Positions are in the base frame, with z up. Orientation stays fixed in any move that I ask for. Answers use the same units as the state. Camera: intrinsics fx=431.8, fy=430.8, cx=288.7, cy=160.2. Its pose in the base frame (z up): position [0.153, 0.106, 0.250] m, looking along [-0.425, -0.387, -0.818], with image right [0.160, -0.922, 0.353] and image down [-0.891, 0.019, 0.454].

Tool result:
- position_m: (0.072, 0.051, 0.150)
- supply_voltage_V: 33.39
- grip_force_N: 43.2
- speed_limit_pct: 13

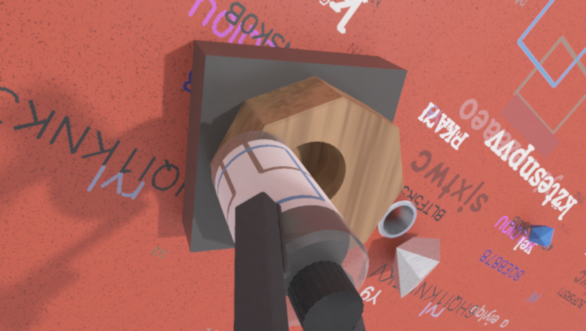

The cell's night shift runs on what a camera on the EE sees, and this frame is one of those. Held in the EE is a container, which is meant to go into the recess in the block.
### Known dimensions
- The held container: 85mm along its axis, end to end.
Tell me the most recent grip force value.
43.2 N
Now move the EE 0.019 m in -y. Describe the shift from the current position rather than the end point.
(0.000, -0.019, 0.000)
